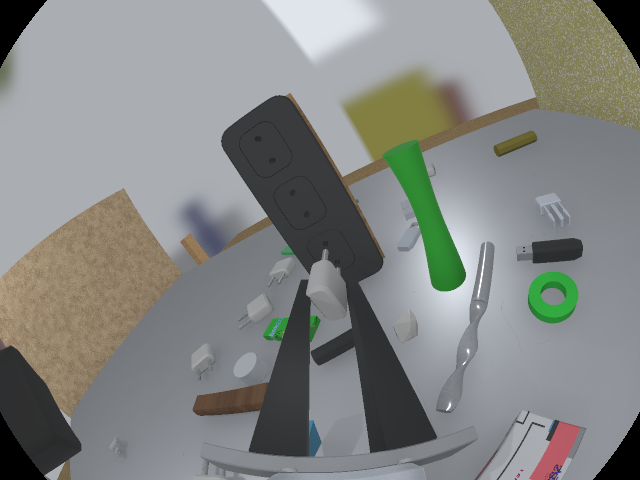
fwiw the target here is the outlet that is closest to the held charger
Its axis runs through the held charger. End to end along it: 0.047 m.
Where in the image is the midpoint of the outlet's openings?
(331, 253)
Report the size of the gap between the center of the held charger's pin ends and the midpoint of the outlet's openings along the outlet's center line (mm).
8.7
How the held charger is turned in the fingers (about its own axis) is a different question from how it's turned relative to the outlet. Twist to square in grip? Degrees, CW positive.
+32°
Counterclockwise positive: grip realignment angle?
-32°
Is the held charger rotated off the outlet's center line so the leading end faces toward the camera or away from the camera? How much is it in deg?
7° toward
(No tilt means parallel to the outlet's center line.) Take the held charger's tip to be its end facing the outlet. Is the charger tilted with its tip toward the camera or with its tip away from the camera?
It's tilted 7° with its tip toward the camera.
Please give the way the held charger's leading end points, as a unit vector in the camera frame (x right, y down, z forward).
[0.11, -0.52, 0.85]
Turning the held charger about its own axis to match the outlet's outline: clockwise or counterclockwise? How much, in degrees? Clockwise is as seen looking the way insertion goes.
0°
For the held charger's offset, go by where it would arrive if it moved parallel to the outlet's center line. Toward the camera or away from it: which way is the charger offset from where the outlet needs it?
Away
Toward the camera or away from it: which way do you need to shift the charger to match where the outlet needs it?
Toward
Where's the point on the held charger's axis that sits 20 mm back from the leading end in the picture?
(330, 277)
